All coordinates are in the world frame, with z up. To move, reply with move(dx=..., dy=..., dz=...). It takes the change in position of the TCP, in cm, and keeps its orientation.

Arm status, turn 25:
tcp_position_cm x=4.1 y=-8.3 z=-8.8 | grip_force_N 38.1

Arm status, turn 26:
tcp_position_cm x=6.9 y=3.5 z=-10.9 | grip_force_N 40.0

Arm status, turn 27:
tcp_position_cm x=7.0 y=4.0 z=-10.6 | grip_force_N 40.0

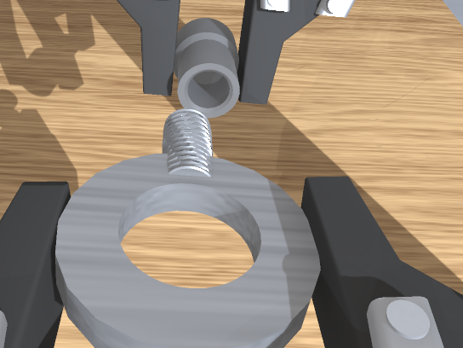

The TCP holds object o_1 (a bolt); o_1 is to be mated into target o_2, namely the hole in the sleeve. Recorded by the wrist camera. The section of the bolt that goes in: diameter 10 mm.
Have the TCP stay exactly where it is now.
move(dx=0.0, dy=0.0, dz=0.0)
